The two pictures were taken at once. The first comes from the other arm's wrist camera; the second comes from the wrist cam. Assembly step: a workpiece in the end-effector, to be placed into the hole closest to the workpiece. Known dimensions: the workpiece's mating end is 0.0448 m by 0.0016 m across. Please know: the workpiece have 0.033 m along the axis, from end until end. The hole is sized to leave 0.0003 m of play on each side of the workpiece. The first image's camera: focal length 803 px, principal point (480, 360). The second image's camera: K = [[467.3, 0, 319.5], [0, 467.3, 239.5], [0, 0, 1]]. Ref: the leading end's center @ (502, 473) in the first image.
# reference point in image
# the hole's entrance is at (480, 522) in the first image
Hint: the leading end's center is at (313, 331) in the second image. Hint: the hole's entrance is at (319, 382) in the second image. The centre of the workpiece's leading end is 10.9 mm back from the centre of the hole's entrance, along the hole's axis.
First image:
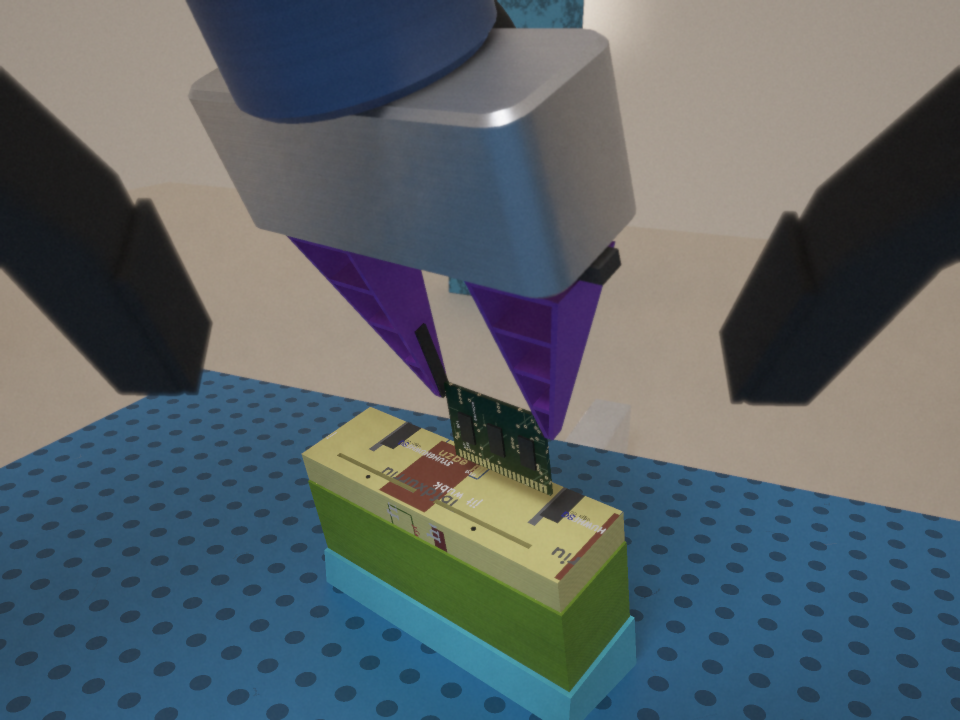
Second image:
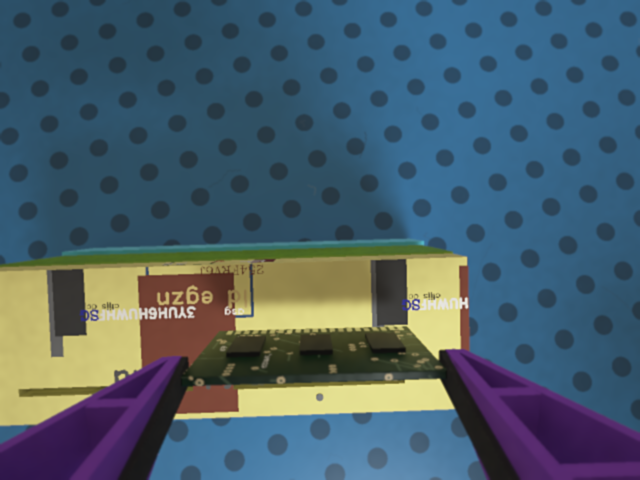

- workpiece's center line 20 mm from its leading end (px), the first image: (496, 429)
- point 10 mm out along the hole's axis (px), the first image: (476, 501)
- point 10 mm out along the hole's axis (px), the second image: (320, 396)
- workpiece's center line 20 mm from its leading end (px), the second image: (314, 355)
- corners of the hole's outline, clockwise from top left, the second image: (233, 381), (404, 375), (404, 383), (233, 389)
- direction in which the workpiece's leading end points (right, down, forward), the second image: [-0.02, -0.04, 1.00]
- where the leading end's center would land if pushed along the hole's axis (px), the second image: (313, 321)
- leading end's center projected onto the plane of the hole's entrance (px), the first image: (505, 496)
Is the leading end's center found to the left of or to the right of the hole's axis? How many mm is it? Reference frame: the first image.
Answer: 11 mm right
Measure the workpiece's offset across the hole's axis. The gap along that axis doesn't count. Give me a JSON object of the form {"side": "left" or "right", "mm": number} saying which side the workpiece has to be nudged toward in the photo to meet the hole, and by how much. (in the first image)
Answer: {"side": "left", "mm": 11}
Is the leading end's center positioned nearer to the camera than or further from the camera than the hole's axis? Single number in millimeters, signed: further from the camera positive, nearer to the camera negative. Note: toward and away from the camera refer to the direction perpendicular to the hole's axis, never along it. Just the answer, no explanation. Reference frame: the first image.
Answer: 12
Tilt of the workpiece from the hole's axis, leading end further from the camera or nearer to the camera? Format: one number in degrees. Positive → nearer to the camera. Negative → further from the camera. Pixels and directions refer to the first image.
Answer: 0
